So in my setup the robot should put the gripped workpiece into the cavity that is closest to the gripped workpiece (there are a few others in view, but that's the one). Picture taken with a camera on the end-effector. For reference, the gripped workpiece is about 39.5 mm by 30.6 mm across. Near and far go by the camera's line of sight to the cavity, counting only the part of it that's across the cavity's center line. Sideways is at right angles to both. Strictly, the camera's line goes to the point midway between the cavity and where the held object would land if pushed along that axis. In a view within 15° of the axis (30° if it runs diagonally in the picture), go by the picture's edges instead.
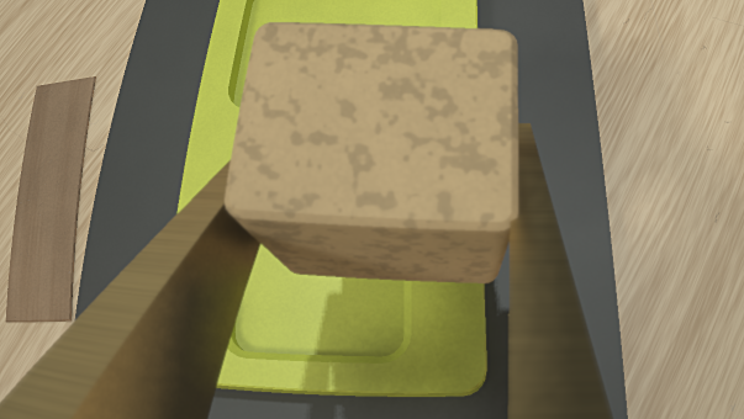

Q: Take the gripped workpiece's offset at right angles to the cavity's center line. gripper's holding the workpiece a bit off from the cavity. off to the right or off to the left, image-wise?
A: to the right
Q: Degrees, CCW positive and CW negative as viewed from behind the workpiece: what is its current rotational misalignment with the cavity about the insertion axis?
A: -2°
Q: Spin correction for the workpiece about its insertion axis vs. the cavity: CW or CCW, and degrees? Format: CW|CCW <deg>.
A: CCW 2
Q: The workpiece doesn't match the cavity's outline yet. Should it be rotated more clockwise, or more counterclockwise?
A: It should be rotated more counterclockwise.
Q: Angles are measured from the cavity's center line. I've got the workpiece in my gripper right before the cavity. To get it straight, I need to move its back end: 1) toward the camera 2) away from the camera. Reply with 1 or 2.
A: 2
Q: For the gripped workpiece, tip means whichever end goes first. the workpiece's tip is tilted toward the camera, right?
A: no
